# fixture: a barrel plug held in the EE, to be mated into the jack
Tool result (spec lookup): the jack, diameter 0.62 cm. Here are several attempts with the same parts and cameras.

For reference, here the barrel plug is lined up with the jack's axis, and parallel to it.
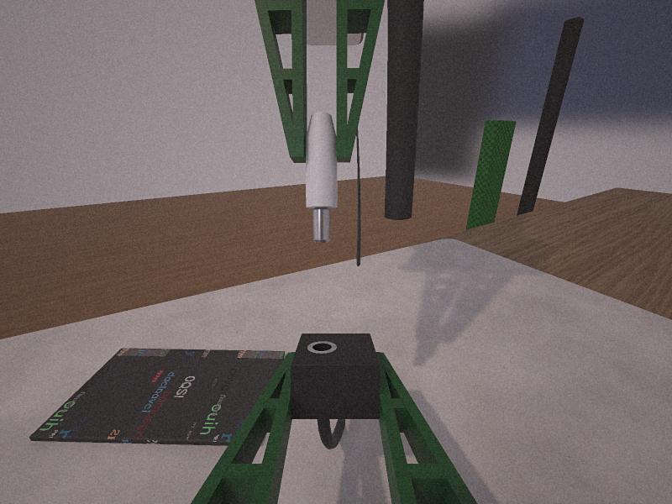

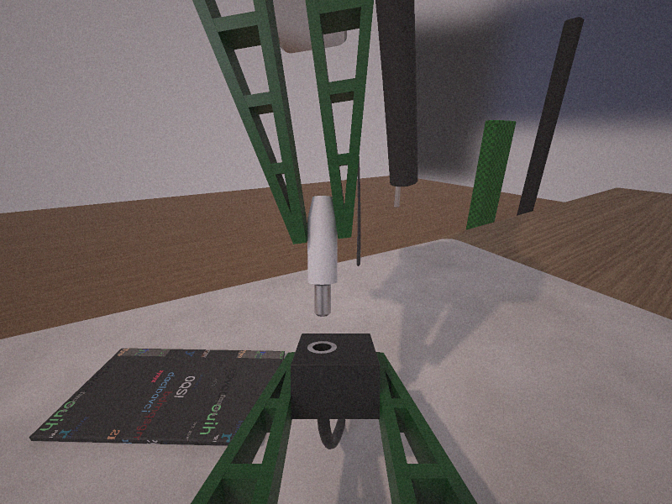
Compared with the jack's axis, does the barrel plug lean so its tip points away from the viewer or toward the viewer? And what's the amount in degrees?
1° toward
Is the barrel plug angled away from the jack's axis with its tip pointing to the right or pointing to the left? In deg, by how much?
0°
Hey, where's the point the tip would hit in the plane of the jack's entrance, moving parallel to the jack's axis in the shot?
(322, 343)
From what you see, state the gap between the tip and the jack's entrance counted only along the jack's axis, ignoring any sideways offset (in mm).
9.8

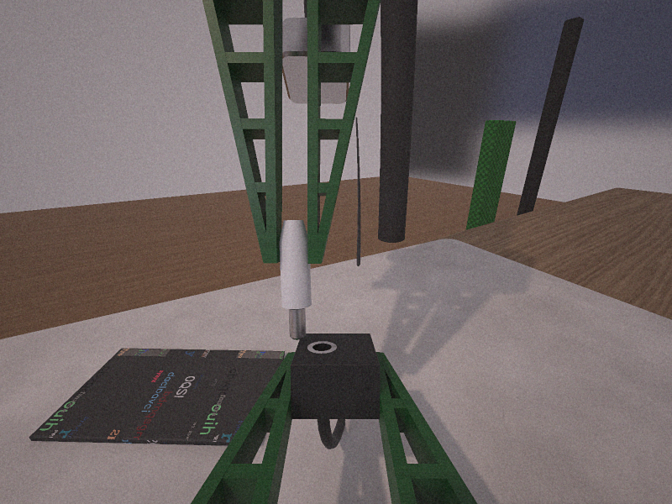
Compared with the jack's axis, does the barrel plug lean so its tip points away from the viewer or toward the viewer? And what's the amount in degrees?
1° toward
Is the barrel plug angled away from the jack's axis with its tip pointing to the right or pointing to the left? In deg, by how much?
2° right
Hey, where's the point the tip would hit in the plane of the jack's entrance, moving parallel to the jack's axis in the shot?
(298, 344)
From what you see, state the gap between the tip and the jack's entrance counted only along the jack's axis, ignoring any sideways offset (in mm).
2.2

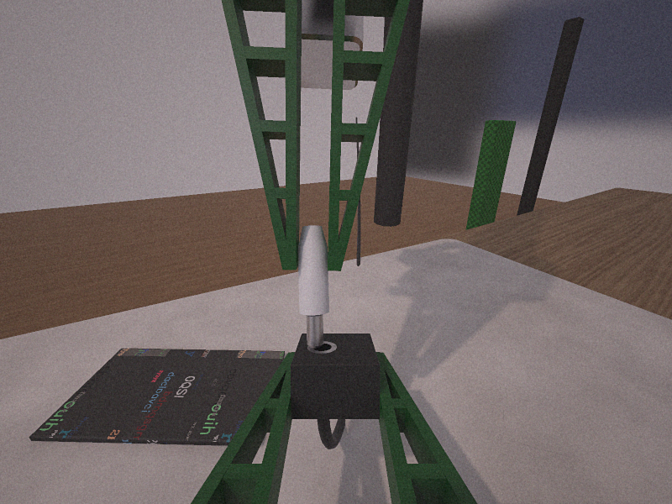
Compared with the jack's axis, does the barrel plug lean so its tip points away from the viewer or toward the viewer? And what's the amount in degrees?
5° toward
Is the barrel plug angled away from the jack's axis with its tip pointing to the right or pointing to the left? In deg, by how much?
1° right
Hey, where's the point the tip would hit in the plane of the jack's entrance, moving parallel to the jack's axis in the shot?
(315, 347)
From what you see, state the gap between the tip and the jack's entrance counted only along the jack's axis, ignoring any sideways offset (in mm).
0.3
